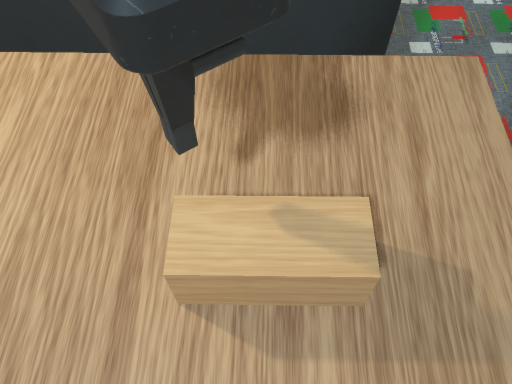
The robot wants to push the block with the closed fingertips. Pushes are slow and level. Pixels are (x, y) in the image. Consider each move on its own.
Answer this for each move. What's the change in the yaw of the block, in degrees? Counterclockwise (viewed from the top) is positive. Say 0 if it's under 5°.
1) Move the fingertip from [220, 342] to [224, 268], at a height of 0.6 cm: -27
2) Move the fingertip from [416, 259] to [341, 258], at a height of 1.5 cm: 0
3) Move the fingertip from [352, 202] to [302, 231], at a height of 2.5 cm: -18
